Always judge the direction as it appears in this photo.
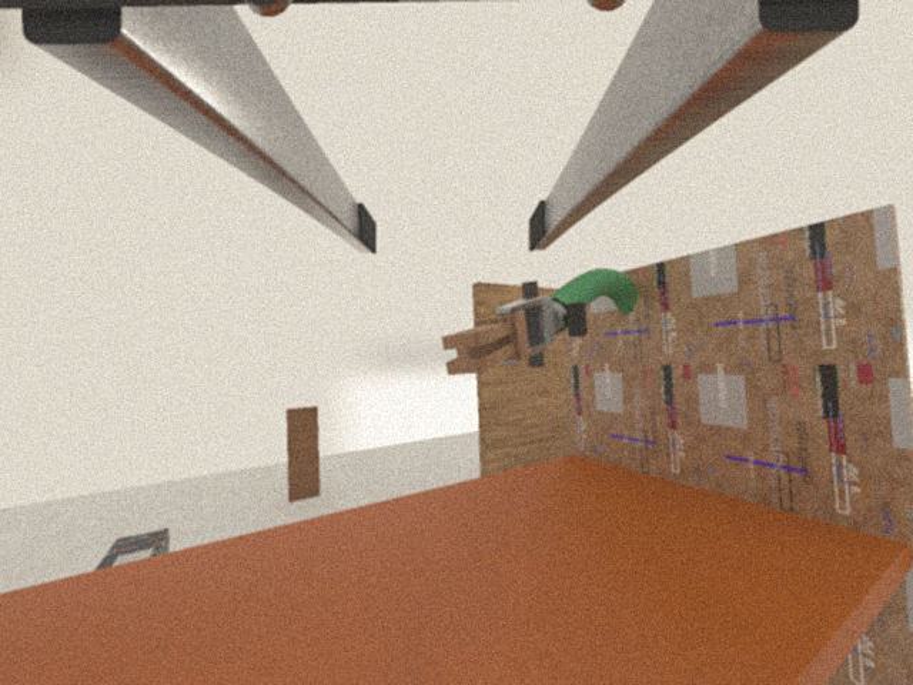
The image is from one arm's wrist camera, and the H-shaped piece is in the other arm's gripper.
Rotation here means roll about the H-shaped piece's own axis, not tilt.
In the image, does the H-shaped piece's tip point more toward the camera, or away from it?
Toward
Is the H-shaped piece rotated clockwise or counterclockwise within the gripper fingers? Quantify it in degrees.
Counterclockwise, 3°
